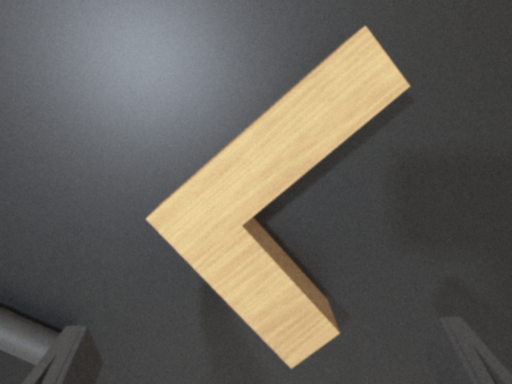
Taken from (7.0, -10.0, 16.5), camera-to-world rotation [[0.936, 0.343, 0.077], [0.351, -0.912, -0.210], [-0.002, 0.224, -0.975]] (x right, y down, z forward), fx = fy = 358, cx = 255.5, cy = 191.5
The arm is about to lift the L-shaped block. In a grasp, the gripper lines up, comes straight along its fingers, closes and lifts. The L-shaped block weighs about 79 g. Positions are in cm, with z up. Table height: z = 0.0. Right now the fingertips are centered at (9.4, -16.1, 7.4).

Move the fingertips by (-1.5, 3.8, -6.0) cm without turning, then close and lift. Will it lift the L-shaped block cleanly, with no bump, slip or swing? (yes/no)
yes

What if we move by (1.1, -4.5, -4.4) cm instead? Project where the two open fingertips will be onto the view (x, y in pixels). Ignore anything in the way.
(137, 371) and (358, 366)

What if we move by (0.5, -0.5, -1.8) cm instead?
(130, 326) and (413, 320)

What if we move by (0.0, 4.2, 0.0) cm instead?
(136, 215) and (502, 205)

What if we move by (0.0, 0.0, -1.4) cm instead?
(114, 317) and (411, 310)

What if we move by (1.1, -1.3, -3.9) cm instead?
(156, 317) and (395, 311)

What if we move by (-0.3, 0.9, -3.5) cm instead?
(133, 263) and (390, 256)
